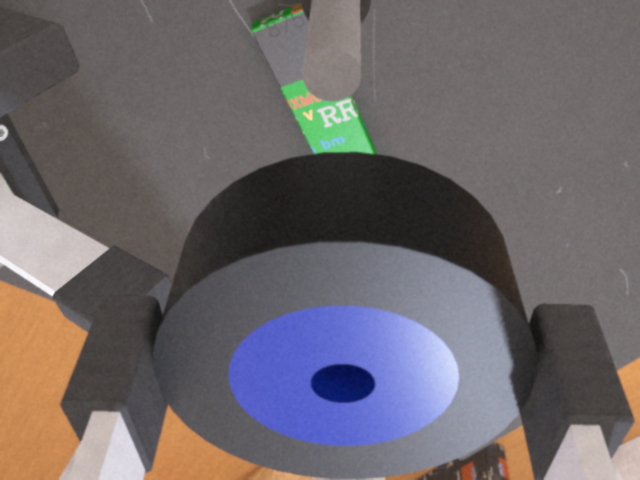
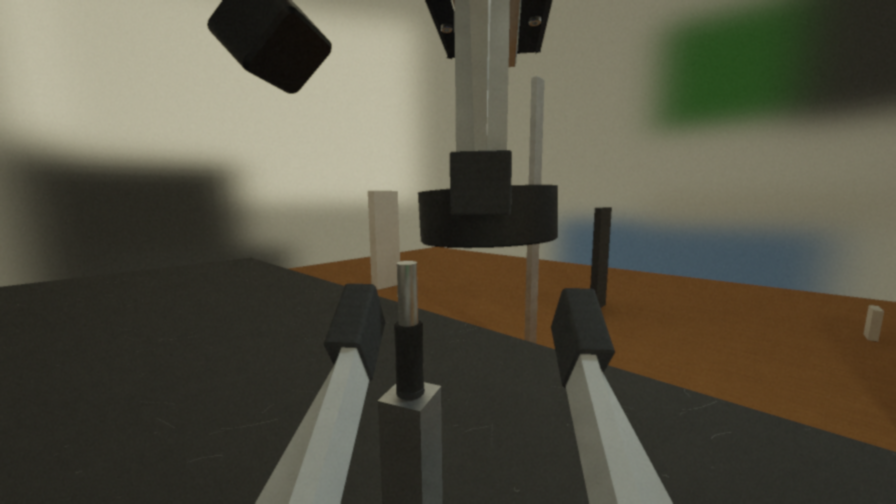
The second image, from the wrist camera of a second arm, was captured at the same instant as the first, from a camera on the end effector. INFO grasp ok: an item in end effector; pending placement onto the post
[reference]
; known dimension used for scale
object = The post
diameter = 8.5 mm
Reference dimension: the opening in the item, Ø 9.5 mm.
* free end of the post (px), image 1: (331, 75)
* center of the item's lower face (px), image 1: (343, 285)
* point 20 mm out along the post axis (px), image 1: (327, 156)
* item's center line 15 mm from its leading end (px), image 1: (343, 356)
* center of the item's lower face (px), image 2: (487, 239)
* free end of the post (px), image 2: (406, 262)
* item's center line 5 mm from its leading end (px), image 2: (487, 227)
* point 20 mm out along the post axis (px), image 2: (405, 215)
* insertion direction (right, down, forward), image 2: [0.01, 0.99, 0.15]
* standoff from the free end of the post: 9.9 mm
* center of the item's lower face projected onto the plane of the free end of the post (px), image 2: (487, 263)
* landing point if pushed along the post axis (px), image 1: (344, 245)
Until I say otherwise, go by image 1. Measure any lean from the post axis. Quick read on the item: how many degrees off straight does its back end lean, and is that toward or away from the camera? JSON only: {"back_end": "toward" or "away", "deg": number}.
{"back_end": "toward", "deg": 2}
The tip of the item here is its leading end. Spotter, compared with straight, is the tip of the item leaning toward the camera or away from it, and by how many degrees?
Away from the camera, 2°
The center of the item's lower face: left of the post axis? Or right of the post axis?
right
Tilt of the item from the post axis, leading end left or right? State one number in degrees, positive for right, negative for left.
0
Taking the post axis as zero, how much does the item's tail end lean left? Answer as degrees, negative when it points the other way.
0
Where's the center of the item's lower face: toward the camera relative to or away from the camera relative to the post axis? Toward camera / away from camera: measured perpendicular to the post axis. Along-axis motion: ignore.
away
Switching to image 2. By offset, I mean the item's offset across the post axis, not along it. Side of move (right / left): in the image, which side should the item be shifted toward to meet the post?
Left
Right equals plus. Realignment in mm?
-33.8 mm
